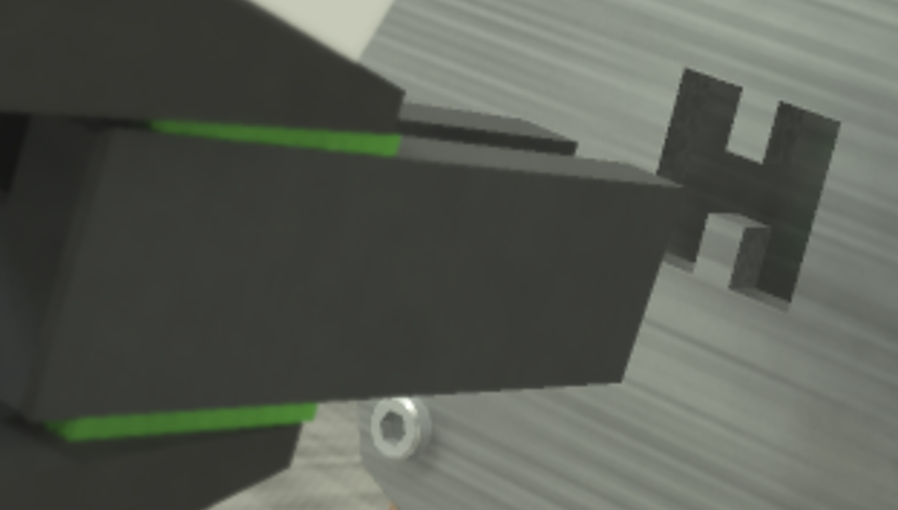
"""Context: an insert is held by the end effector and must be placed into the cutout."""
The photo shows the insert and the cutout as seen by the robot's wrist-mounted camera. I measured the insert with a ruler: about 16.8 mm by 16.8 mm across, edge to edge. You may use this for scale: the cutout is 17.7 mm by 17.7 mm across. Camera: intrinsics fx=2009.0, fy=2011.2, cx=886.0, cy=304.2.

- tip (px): (575, 249)
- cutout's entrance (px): (735, 188)
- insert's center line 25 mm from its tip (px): (378, 240)
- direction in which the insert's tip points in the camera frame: [0.42, 0.00, 0.91]
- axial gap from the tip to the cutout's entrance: 0.0201 m
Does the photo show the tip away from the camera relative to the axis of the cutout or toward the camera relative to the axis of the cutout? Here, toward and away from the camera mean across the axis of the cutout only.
away
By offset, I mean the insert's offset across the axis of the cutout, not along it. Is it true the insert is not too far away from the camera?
No
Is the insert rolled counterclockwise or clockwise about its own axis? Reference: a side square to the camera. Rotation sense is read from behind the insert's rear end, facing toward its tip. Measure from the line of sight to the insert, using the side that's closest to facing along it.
clockwise
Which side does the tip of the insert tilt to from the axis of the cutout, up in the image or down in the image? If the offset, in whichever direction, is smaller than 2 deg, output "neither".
neither
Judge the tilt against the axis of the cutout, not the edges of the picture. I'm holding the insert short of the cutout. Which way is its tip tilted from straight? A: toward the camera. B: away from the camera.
B
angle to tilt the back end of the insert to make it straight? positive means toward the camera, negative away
-5°
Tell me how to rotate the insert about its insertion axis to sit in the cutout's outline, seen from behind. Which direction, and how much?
Counterclockwise, 2 degrees
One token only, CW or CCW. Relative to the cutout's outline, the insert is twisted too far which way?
CW
